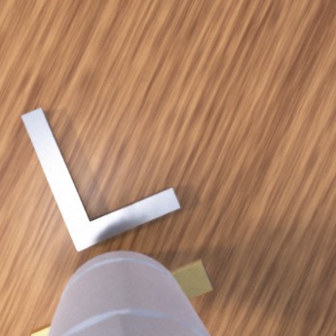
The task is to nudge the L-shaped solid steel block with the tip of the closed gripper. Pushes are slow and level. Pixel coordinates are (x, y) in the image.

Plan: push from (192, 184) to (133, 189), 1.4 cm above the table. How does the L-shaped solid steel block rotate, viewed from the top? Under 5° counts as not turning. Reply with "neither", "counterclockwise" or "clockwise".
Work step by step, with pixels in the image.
In the image, it goes mostly left.
The center of mass is at (88, 192).
The push's line passes through the center of mass.
Pushing left, through the center of mass, slides it with almost no turn.
Answer: neither
